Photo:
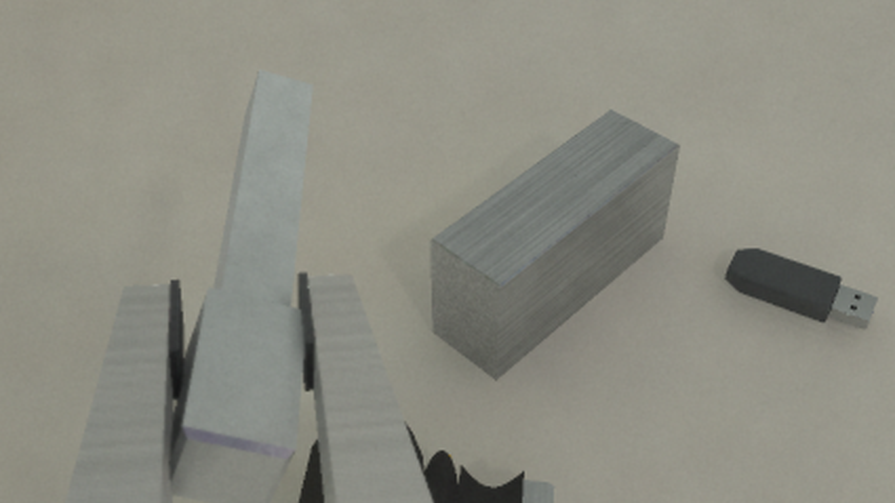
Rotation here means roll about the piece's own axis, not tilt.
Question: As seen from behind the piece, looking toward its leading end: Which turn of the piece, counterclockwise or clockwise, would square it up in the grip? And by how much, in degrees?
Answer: counterclockwise, 15.9°
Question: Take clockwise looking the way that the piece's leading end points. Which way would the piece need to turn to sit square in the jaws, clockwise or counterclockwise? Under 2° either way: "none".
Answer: counterclockwise
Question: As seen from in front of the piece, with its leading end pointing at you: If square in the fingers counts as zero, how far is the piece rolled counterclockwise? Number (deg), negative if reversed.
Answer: 15.9
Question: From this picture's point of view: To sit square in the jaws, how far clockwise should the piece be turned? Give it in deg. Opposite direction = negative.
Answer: -15.9
